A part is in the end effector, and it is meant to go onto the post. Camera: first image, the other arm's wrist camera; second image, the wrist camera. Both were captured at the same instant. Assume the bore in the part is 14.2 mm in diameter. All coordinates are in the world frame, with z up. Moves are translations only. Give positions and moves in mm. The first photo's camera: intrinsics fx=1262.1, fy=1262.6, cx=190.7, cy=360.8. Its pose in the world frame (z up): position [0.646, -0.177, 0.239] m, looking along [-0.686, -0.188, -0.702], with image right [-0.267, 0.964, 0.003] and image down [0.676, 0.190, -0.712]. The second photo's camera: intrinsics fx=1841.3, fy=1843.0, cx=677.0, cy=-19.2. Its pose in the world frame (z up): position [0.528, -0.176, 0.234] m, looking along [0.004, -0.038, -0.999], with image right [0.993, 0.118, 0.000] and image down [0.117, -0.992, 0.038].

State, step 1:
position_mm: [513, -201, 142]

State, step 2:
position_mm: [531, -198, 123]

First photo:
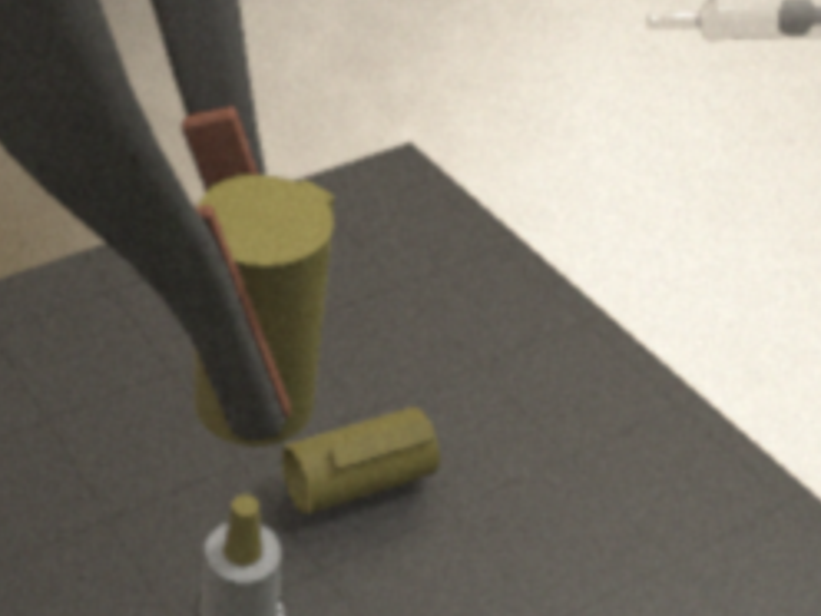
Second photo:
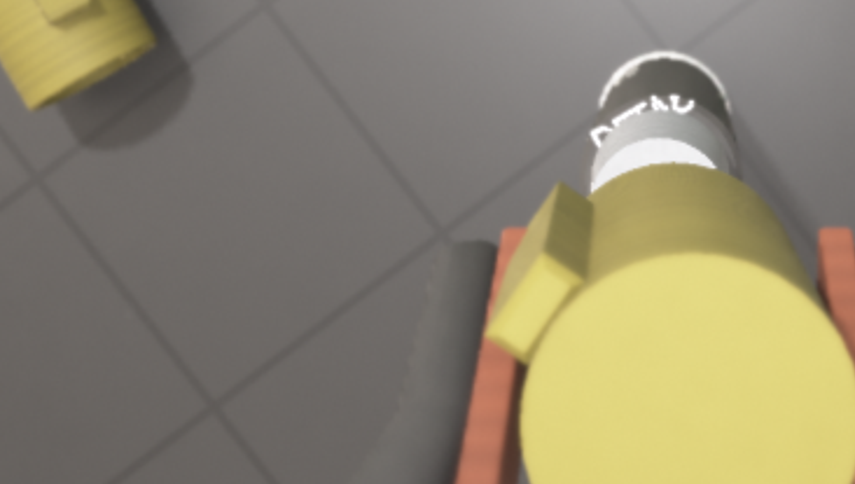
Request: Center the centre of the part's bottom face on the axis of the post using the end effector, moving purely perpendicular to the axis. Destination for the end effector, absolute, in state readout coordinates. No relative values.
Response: [530, -199, 123]
